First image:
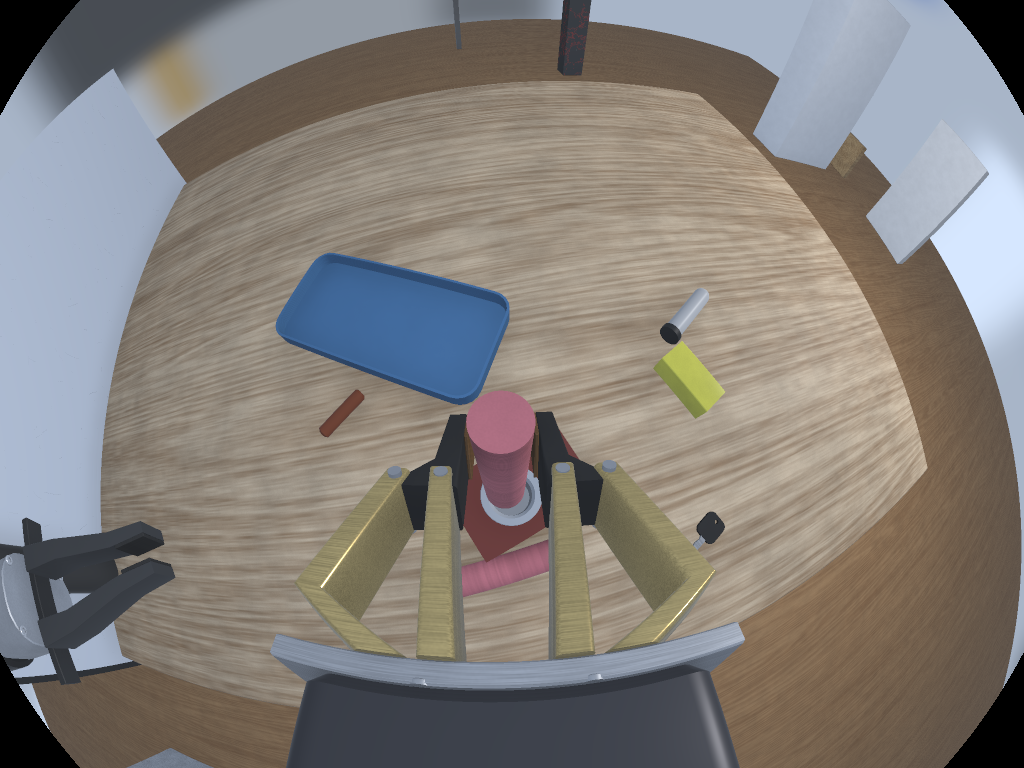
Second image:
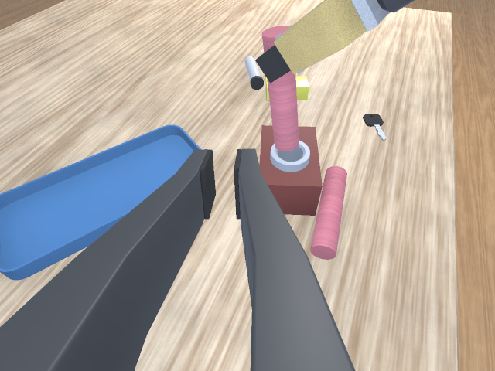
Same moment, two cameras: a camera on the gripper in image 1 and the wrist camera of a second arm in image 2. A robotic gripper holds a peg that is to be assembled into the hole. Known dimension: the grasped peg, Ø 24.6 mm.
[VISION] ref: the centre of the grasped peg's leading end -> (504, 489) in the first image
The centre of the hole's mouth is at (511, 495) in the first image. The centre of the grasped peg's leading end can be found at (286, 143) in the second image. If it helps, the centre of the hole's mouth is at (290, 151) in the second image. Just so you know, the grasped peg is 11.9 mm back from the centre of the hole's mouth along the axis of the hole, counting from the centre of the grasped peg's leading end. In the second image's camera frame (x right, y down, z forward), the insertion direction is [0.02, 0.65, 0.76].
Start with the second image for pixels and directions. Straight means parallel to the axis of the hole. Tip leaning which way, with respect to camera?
Toward the camera.

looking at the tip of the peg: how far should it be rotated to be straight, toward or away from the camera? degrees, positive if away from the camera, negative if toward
+4°

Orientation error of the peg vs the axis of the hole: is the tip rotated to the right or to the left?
right

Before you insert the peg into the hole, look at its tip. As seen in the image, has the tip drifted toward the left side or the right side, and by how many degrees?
The right side, 8 degrees

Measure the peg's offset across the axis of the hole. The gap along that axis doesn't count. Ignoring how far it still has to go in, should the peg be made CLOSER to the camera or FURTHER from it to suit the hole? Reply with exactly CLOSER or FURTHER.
FURTHER

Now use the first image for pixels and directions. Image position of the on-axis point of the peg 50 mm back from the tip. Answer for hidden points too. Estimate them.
(503, 467)

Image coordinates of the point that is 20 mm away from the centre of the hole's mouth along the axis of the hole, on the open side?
(511, 493)

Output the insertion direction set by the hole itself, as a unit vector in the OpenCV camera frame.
[-0.01, 0.35, 0.94]

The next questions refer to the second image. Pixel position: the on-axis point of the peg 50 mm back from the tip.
(283, 99)

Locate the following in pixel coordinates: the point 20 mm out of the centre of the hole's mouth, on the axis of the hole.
(291, 136)

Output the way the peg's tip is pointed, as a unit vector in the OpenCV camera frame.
[0.15, 0.71, 0.69]

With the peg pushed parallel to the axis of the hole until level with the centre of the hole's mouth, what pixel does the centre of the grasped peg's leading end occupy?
(285, 152)

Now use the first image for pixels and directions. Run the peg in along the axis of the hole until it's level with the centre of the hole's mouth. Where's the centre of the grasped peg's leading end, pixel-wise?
(505, 491)
